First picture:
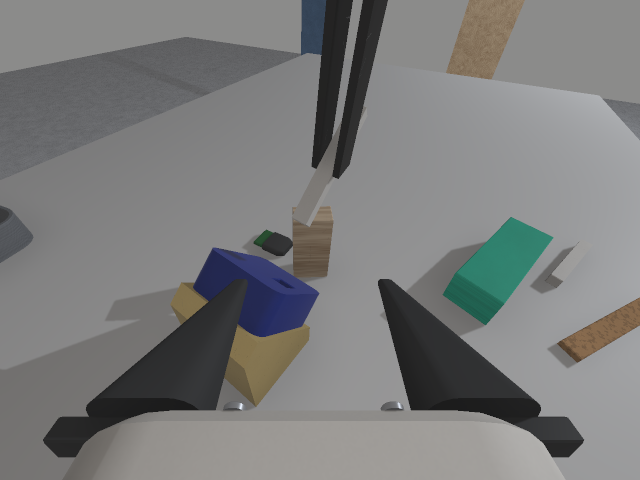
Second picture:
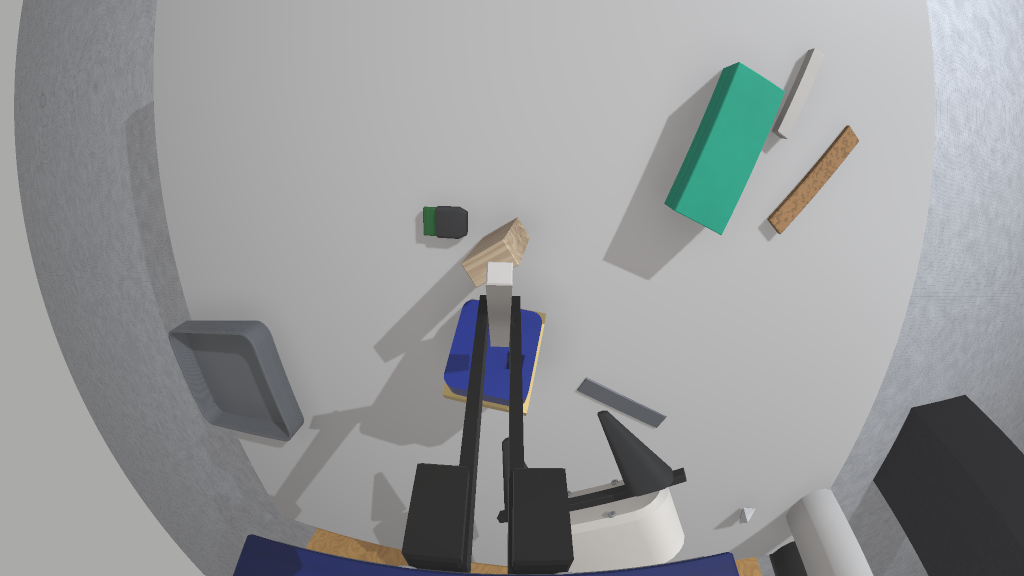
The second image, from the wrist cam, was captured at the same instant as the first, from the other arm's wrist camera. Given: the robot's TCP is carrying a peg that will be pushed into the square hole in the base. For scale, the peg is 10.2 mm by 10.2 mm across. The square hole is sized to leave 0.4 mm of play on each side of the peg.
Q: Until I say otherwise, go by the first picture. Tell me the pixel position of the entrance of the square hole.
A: (283, 283)
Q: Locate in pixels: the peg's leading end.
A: (300, 223)
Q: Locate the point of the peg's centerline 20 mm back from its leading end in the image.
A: (315, 194)
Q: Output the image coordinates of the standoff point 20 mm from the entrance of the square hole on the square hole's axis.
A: (299, 253)
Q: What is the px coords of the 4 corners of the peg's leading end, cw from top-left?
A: (292, 218), (304, 225), (308, 227), (296, 220)
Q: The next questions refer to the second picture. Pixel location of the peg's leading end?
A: (500, 338)
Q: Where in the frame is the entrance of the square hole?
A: (514, 361)
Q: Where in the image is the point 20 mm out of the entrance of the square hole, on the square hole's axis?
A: (515, 353)
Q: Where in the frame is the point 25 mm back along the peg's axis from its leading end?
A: (499, 322)
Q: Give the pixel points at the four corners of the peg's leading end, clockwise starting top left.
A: (492, 330), (508, 331), (507, 346), (491, 345)
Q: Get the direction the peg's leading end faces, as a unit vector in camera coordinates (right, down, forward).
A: [-0.03, 0.44, 0.90]
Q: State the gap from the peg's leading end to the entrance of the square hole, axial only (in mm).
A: 36.7
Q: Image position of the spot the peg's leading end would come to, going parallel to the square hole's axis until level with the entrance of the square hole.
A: (500, 356)
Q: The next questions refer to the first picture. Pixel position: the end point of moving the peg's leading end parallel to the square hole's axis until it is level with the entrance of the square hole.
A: (273, 275)
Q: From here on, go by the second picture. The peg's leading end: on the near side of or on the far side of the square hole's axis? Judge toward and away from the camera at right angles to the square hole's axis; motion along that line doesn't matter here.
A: Far side
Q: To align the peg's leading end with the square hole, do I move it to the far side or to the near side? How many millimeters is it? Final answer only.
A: 3.2 mm to the near side
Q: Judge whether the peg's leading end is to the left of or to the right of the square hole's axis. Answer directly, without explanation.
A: Left
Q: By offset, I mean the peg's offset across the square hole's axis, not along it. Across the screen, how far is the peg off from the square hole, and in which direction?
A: 9.2 mm to the left
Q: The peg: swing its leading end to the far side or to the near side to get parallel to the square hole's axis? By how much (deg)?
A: 0°
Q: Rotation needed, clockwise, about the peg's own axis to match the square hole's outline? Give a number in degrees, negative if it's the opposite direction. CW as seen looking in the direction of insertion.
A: 11
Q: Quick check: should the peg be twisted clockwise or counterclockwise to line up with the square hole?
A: clockwise
